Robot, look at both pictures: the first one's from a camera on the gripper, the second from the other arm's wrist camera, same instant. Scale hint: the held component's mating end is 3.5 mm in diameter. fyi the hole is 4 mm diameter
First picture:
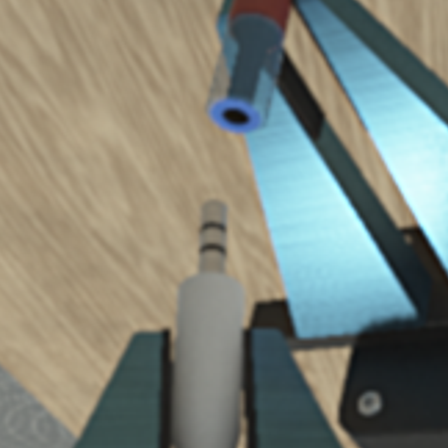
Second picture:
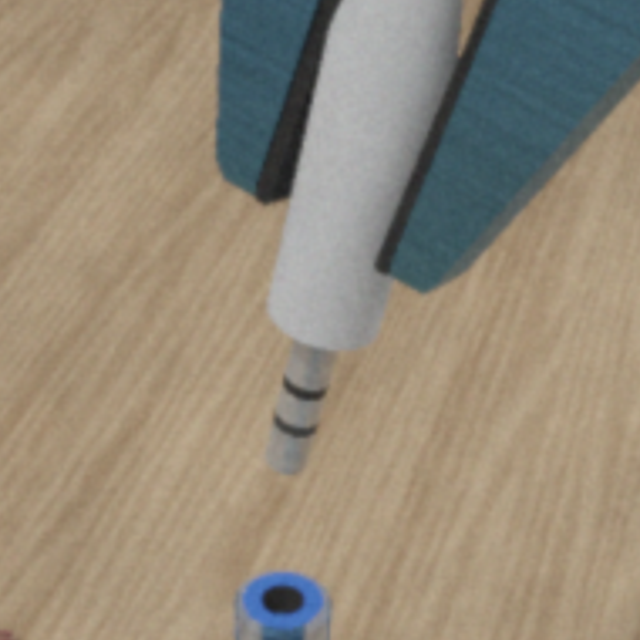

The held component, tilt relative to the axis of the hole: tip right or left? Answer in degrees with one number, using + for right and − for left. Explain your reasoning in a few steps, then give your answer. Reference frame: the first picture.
Tip at (214, 205)
30 mm back along its center line: (206, 403)
If it were straight, that would be at (165, 410)
The difference has a component of 38.4 px right
At about 8.4 px/mm, that's 38.4 / 8.4 = 4.6 mm
Its tail end leans asin(4.6 / 30) = 9° that way, so its tip points left
Answer: -9
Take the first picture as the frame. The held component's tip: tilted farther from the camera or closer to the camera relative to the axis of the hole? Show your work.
If it were straight, the held component would be seen about 58° from end-on
It's seen about 51° from end-on
Its tail end leans 58 - 51 = 7° closer to the camera, so its tip points farther from the camera
Answer: farther
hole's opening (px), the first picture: (235, 116)
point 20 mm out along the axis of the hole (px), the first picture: (206, 237)
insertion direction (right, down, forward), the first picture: [0.16, -0.87, 0.46]
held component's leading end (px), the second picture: (284, 465)
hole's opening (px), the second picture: (283, 600)
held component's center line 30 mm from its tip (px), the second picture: (378, 106)
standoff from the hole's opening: 14.9 mm
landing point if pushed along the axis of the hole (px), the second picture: (282, 599)
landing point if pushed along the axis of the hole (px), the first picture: (235, 116)
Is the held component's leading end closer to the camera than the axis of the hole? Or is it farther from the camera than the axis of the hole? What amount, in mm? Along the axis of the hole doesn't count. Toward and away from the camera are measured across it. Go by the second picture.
0.0 mm
